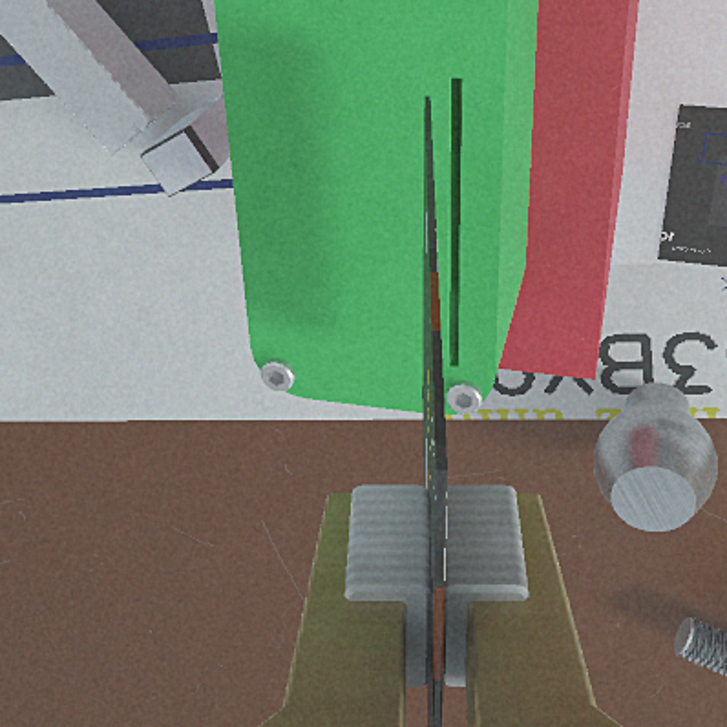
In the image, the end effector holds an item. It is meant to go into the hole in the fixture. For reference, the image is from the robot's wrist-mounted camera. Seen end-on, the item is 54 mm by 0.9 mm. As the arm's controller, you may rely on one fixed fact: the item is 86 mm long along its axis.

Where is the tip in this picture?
(426, 257)
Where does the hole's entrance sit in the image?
(454, 233)
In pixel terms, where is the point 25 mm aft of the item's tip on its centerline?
(428, 341)
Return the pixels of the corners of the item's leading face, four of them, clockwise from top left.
(424, 104), (430, 104), (427, 388), (422, 388)
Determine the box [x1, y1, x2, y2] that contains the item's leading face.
[422, 104, 430, 388]
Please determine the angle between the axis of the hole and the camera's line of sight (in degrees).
28.6
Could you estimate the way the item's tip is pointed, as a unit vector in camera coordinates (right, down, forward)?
[0.00, -0.50, 0.86]
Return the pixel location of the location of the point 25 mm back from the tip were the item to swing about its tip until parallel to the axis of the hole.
(389, 339)
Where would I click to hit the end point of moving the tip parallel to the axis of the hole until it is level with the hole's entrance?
(441, 222)
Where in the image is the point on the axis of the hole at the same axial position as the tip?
(439, 268)
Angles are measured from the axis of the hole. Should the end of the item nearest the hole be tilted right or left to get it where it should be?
right
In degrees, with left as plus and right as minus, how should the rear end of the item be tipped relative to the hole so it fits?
+11.9°
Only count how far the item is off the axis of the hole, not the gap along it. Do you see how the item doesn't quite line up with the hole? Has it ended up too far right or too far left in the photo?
It's ended up too far left.
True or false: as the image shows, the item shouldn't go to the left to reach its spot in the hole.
True
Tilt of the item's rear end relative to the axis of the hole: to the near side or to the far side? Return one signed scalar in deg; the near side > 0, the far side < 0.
+4.5
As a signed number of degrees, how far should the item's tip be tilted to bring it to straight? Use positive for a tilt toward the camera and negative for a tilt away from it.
+4.5°
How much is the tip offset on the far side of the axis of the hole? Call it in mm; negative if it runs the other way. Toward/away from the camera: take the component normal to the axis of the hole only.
-1.0
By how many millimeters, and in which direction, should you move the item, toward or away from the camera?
1.0 mm away from the camera
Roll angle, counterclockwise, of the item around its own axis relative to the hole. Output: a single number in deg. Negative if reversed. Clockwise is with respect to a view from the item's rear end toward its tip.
-0.7
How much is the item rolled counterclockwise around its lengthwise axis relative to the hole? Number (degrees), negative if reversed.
-0.7
